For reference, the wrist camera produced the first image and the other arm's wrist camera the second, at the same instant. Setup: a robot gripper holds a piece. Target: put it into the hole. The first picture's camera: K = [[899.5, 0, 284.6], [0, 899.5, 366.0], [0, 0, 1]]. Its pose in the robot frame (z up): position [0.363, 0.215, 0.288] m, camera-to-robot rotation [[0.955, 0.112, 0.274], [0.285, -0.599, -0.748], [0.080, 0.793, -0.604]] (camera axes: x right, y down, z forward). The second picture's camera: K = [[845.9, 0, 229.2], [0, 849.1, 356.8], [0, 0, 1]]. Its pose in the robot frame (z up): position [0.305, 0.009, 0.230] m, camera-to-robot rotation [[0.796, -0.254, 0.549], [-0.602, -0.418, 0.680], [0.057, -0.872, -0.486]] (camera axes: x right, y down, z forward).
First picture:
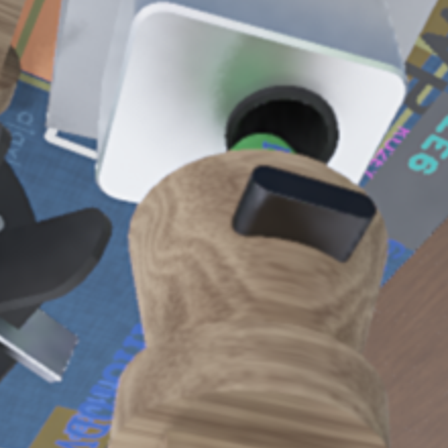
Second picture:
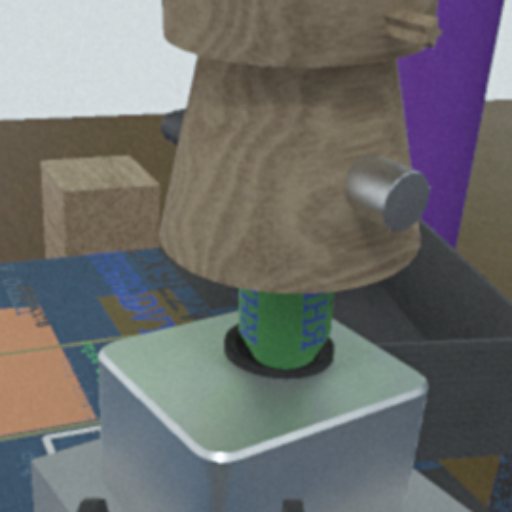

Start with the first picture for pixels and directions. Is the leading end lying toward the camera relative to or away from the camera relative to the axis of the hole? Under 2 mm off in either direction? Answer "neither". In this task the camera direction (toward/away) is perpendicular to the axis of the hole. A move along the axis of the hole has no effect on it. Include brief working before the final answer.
The first picture: leading end at [262, 159], hole at [282, 140]
The second picture: leading end at [283, 351], hole at [279, 342]
Let g be the gap along the axis, d the offset away from the first picture's camera, and s the offset to the right in the first picture
s ≈ -4.1 mm
In the first picture it looks 2.9 mm out along the axis: 0.63 g + 0.78 d + 0.01 s = 2.9
In the second picture it looks -1.6 mm out along the axis: 0.88 g - 0.21 d + 0.42 s = -1.6
Solving: g = 0.9 mm, d = 3.1 mm
Answer: Away

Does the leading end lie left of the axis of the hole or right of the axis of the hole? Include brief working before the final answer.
Leading end at [262, 159], hole at [282, 140]
Gap along the axis ≈ 0.8 mm
Pushed straight in, it lands at [262, 156]
Its miss has a component of 22.0 px left
Scale that way ≈ 5.34 px/mm
Offset = 22.0 / 5.34 = 4.1 mm
Answer: Left
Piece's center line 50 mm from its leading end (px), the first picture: [254, 370]
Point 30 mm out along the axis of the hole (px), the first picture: [296, 256]
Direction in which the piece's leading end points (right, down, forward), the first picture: [0.01, -0.79, 0.61]
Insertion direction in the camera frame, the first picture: [-0.08, -0.79, 0.60]
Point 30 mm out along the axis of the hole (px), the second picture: [294, 191]
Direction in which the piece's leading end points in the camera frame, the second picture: [0.00, 0.84, 0.55]
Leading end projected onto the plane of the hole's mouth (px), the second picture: [283, 355]

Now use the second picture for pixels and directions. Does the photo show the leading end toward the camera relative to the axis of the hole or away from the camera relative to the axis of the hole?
Toward

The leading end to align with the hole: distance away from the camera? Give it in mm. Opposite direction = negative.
5.1
